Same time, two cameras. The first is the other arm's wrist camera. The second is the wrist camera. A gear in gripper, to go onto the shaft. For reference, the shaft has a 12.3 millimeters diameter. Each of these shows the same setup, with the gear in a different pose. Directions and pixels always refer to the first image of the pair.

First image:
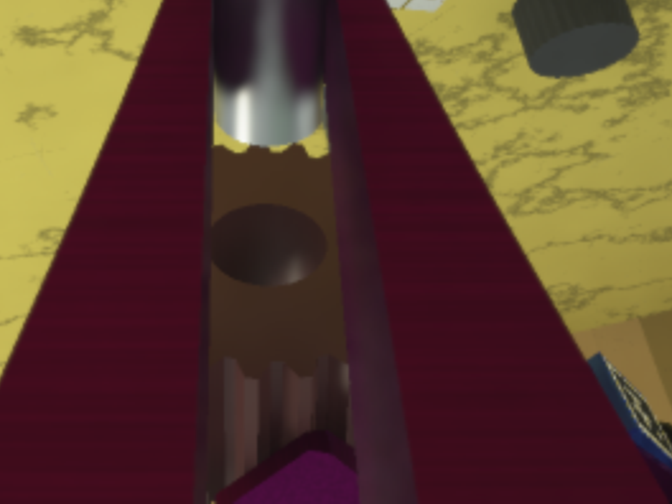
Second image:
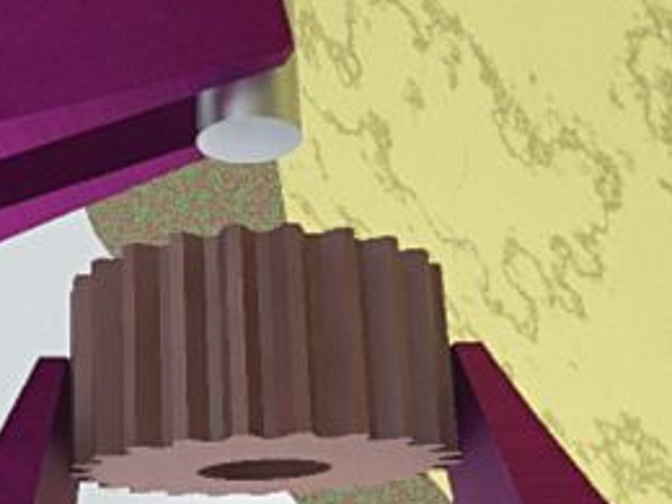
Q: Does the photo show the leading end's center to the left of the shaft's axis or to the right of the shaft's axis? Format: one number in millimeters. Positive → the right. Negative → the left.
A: 0
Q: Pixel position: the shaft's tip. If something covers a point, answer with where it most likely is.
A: [268, 113]
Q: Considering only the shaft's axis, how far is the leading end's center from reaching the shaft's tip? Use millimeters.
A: 18 mm

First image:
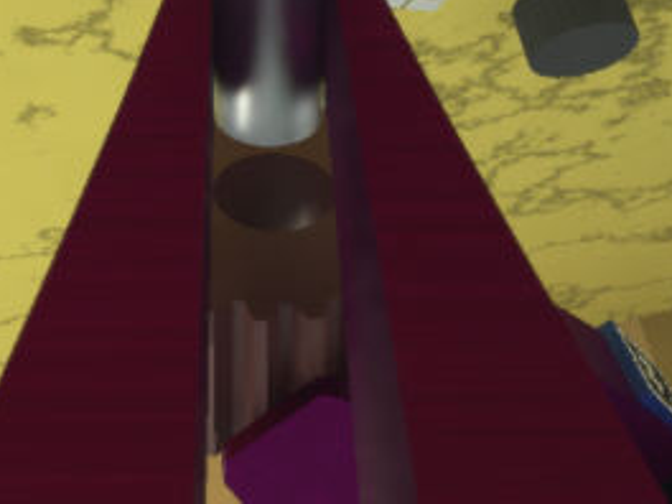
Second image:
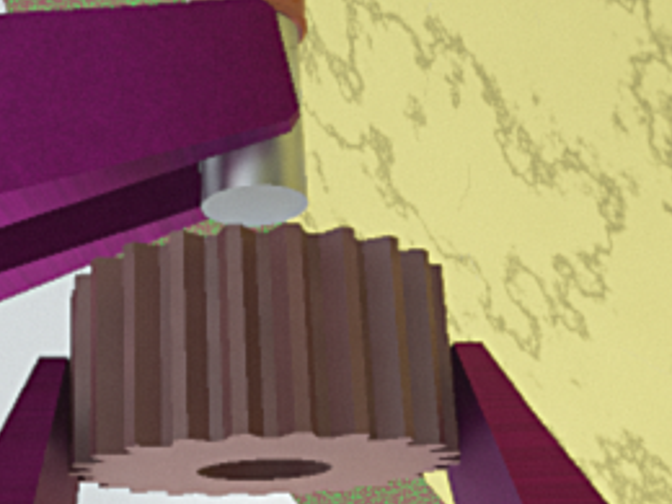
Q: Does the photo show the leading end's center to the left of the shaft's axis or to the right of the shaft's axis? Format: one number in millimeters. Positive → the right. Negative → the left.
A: +1
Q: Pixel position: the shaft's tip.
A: [268, 113]
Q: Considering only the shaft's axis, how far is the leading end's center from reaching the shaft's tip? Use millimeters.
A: 10 mm
